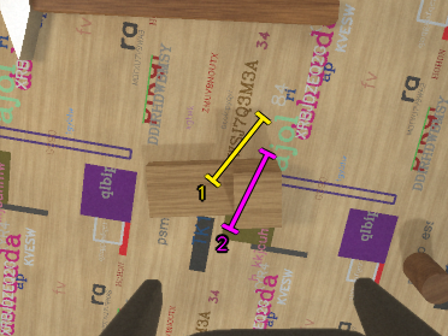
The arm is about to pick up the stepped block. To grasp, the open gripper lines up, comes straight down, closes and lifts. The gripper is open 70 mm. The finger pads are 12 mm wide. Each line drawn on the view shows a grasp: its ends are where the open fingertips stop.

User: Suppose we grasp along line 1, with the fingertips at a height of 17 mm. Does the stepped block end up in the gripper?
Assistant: No.
